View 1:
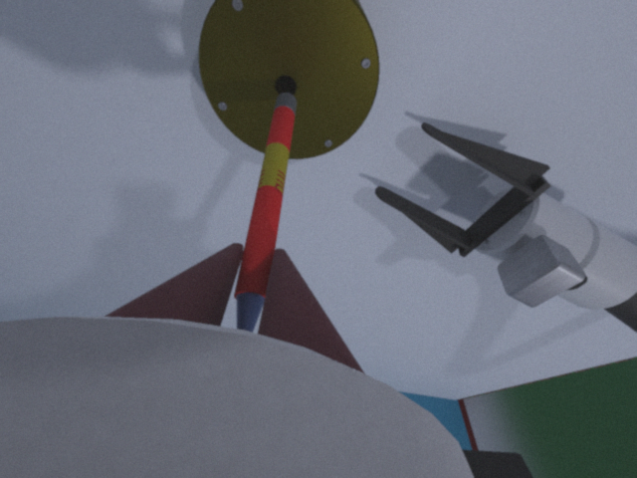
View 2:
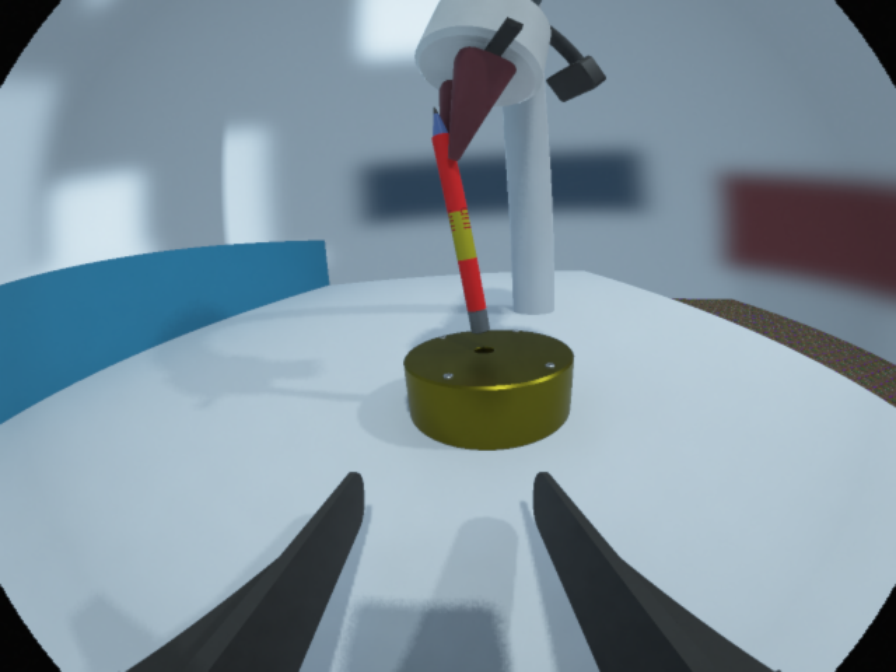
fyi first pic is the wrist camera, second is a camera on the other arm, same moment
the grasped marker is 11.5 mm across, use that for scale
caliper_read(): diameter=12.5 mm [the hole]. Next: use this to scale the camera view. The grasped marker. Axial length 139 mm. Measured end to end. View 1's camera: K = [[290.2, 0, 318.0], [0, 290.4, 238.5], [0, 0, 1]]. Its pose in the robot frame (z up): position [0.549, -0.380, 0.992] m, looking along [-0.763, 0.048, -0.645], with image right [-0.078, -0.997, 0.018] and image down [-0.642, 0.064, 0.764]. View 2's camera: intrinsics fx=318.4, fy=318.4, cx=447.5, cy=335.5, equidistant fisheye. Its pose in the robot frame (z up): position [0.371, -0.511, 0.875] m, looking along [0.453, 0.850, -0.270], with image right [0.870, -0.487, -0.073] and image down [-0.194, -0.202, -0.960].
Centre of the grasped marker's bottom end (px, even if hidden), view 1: [286, 101]
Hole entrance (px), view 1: [285, 87]
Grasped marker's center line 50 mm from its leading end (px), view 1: [275, 161]
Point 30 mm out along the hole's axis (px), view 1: [282, 111]
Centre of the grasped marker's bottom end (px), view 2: [480, 331]
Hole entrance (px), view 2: [484, 350]
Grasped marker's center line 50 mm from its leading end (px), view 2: [465, 248]
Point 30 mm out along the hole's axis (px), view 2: [482, 302]
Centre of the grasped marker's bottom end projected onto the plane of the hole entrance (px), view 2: [481, 351]
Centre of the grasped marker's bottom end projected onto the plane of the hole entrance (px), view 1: [287, 91]
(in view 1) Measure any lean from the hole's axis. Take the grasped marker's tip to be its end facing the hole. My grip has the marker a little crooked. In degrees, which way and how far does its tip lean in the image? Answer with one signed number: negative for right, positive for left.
-2.1°
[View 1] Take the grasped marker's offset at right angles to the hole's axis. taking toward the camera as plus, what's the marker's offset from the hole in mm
-2.2 mm
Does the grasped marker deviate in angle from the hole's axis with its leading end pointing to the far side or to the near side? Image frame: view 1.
Near side
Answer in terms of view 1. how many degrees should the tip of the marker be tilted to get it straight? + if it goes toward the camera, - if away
-7.0°
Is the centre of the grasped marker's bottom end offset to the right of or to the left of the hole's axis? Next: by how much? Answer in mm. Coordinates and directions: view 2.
Left, 1.7 mm
